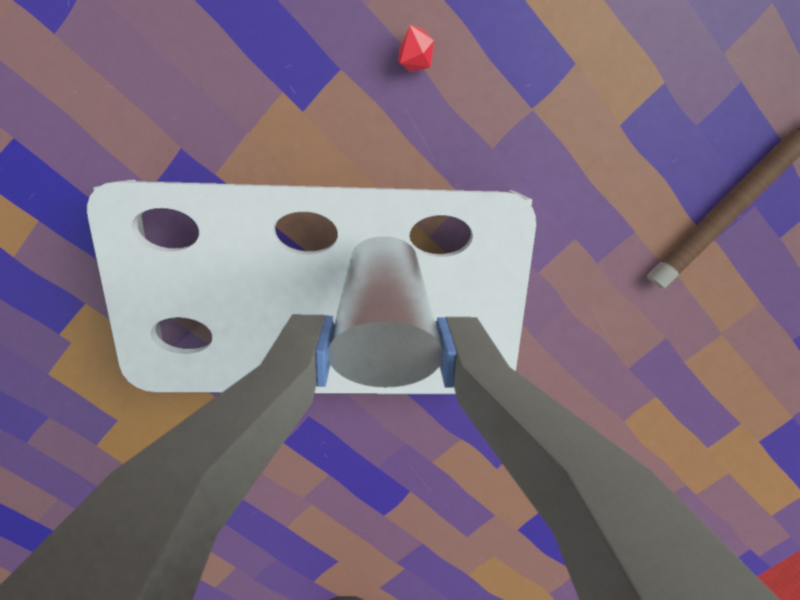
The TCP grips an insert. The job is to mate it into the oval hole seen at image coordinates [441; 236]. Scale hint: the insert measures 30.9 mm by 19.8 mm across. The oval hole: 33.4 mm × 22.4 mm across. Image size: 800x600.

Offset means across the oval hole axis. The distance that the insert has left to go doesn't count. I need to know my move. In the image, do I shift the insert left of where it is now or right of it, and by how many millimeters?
Right of it, 29.8 mm
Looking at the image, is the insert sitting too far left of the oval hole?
Yes
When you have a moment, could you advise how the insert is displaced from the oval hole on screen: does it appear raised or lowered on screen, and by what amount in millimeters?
Lowered, 3.7 mm
